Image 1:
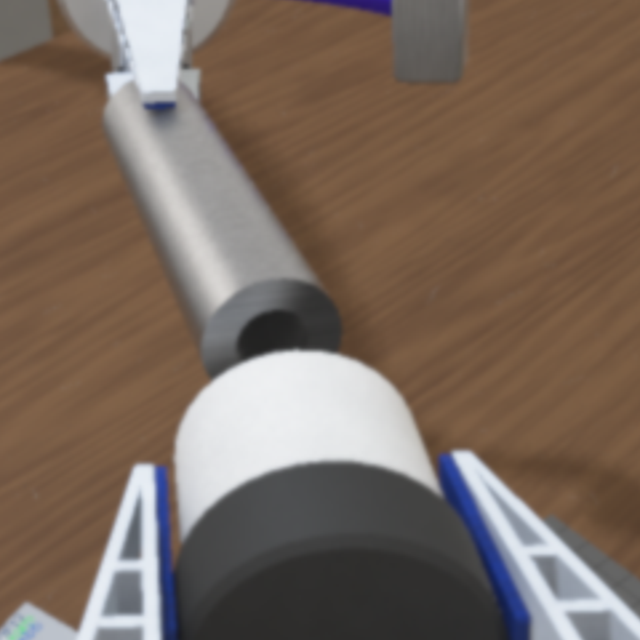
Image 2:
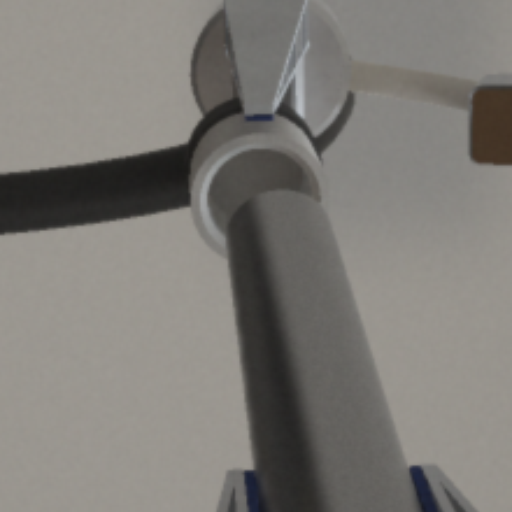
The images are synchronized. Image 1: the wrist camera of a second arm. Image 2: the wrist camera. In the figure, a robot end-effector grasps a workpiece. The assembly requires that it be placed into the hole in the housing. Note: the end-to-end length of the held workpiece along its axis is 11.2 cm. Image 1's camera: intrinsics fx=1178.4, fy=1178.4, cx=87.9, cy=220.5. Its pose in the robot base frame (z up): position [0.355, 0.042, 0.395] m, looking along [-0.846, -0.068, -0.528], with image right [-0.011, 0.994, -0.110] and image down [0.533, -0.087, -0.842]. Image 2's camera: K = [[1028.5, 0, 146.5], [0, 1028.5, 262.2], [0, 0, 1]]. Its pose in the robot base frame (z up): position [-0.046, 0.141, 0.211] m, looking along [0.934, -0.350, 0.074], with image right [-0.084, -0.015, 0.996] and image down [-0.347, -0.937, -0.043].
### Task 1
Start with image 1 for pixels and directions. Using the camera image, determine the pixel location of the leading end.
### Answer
(272, 341)

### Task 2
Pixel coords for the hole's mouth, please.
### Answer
(295, 453)

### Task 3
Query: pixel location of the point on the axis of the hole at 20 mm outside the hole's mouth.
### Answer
(279, 383)

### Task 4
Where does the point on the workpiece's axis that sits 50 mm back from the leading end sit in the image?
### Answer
(206, 221)

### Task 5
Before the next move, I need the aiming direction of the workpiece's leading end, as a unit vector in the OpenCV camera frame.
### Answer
[0.15, 0.43, -0.89]

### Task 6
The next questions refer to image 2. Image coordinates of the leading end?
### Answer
(278, 237)

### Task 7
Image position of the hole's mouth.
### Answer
(260, 201)

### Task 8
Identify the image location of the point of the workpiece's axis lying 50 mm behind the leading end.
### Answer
(304, 357)

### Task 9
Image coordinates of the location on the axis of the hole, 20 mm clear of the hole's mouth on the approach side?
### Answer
(265, 225)

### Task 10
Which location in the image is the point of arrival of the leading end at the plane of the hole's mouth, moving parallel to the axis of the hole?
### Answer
(269, 202)

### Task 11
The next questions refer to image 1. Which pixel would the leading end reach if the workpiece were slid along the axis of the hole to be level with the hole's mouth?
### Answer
(294, 440)

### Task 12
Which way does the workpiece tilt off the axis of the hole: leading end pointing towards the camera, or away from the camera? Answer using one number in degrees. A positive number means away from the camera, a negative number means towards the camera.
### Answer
3.0

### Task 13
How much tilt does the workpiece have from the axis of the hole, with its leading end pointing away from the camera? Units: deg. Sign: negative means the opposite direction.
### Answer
3.0

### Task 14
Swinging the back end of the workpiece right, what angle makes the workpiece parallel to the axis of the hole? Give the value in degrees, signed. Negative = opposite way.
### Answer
9.4

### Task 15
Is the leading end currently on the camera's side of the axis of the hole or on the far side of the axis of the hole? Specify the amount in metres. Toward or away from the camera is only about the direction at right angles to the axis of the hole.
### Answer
camera's side, 0.0025 m

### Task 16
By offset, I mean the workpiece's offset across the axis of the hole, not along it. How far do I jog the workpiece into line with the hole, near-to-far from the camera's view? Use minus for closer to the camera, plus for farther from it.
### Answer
+2.5 mm
